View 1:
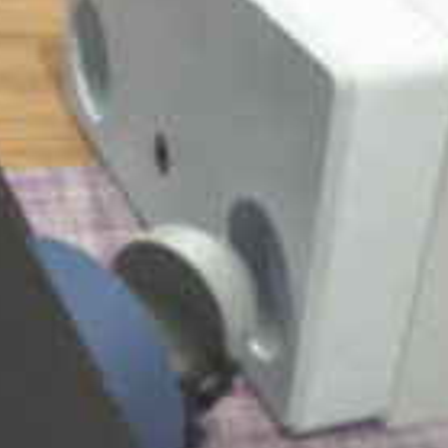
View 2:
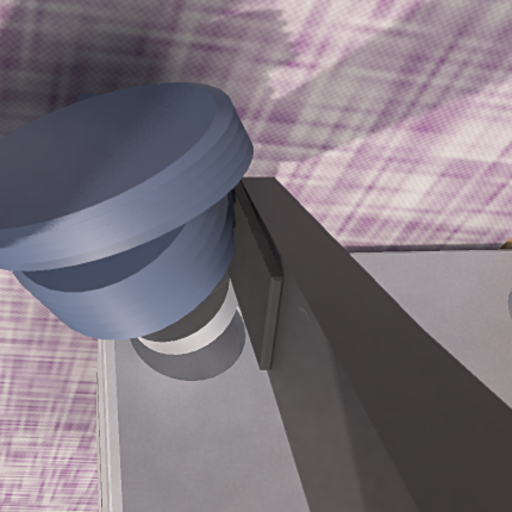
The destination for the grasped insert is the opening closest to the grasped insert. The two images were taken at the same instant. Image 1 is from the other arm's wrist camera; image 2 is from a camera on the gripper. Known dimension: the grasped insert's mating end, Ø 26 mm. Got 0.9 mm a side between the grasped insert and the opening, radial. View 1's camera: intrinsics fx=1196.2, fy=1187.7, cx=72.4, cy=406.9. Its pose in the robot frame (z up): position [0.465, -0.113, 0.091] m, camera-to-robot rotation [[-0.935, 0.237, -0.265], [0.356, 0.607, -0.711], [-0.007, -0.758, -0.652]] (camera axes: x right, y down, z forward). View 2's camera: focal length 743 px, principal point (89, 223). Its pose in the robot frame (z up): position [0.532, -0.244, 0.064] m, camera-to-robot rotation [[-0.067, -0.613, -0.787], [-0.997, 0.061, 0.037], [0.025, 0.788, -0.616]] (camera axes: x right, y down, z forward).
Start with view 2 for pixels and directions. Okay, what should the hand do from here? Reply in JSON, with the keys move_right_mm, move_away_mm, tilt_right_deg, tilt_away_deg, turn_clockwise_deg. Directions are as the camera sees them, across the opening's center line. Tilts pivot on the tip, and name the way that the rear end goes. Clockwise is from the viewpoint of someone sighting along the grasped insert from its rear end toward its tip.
{"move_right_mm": -0.1, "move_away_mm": 0.3, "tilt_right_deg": 26, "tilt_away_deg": 8, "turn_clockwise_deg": 0}
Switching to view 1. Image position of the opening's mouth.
(255, 279)
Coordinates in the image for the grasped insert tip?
(211, 286)
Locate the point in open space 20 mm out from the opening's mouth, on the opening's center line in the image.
(143, 300)
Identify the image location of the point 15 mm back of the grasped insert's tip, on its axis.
(150, 323)
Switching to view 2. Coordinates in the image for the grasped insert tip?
(190, 310)
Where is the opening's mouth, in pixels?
(186, 327)
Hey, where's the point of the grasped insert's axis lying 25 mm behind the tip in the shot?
(146, 254)
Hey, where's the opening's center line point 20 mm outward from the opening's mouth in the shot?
(196, 279)
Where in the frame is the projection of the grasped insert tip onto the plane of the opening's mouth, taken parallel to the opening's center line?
(186, 328)
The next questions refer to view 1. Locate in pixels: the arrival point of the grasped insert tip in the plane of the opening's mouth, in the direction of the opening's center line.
(255, 277)
